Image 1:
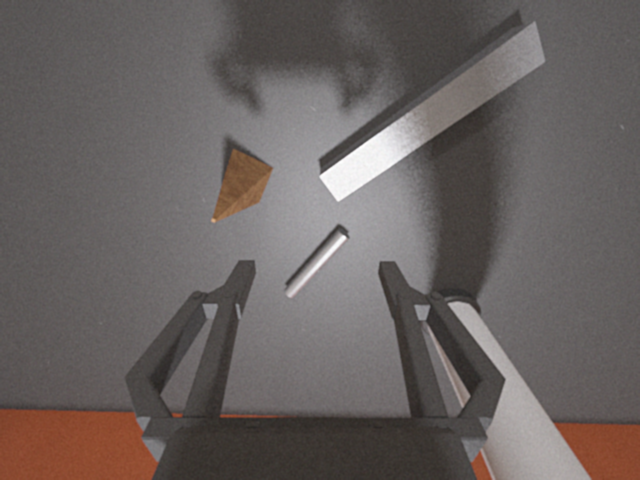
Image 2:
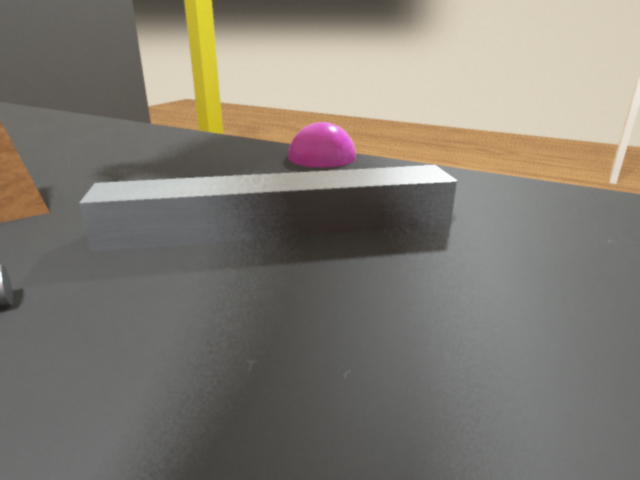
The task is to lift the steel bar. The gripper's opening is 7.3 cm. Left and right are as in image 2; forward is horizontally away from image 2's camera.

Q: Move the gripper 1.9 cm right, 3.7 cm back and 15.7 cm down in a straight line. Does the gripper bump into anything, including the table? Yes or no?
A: No
